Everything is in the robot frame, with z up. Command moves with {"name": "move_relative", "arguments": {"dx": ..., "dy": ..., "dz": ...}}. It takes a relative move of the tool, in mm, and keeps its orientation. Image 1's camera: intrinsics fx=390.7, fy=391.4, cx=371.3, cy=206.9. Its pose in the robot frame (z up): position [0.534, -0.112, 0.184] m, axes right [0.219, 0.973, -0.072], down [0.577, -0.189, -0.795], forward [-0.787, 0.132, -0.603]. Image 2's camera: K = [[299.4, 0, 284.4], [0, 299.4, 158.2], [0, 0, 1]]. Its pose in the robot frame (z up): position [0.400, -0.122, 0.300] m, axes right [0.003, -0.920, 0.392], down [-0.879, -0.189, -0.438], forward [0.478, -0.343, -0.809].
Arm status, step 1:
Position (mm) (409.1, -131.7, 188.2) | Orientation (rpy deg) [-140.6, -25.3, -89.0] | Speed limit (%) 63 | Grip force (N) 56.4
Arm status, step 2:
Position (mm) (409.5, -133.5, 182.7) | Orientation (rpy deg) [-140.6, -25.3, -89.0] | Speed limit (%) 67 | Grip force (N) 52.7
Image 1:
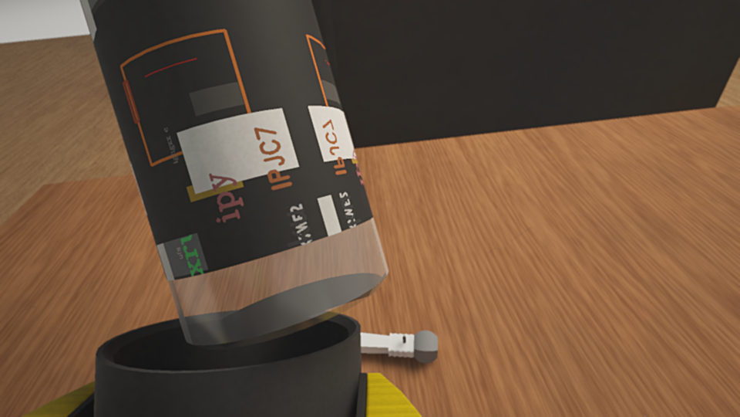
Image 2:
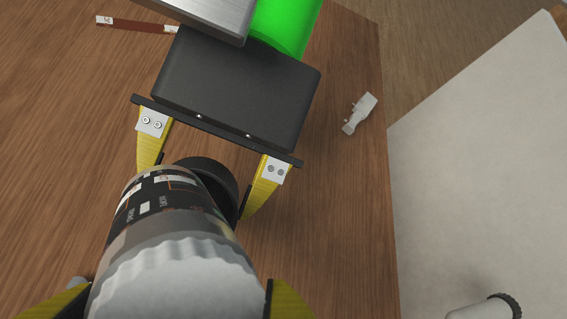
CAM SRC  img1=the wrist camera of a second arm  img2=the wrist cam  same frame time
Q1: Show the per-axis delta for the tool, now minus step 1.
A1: (0.4, -1.8, -5.5)
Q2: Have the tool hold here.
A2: {"name": "move_relative", "arguments": {"dx": 0.0, "dy": 0.0, "dz": 0.0}}
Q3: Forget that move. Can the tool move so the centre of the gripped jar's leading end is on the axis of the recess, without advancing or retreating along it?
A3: {"name": "move_relative", "arguments": {"dx": -7.4, "dy": -14.5, "dz": -2.8}}
